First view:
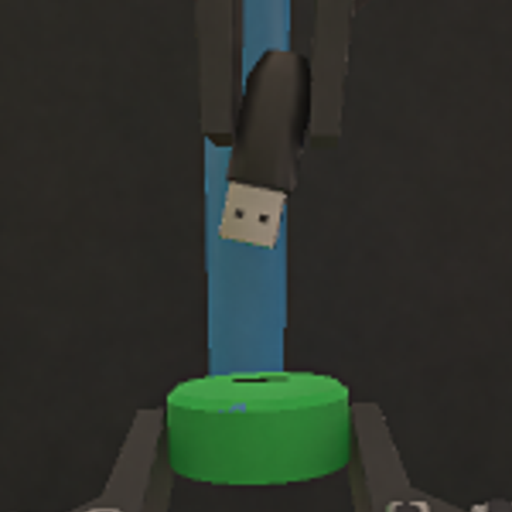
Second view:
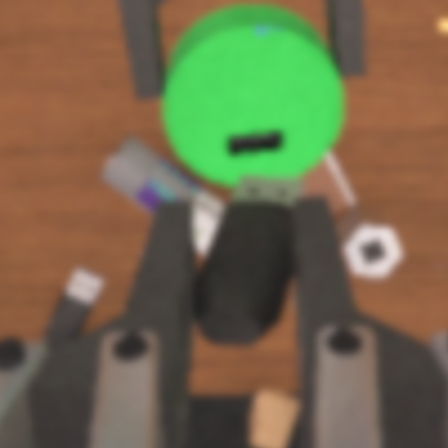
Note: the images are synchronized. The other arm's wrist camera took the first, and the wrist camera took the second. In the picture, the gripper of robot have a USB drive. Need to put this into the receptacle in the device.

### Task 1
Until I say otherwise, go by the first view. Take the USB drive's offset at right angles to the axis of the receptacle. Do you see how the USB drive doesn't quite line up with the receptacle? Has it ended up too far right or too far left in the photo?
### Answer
It's ended up too far left.
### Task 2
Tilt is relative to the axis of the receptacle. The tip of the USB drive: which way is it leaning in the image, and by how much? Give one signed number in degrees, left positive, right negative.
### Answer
14°
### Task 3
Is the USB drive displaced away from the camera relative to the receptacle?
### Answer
No
